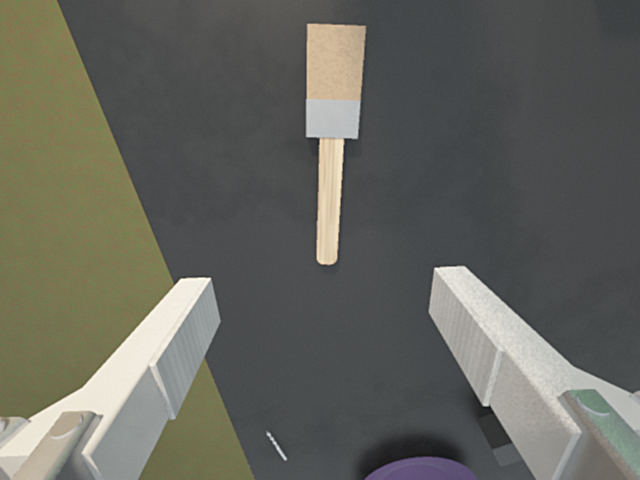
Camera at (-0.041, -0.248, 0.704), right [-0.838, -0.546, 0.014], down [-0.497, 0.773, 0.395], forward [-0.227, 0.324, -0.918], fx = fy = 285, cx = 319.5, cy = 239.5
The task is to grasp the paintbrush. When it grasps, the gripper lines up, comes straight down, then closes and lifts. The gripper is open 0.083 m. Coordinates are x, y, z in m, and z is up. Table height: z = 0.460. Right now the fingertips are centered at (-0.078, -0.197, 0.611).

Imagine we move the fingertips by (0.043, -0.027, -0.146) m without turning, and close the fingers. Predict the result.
A finger hits the paintbrush on the way in.

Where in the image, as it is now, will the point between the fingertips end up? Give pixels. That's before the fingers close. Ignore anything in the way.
(292, 141)
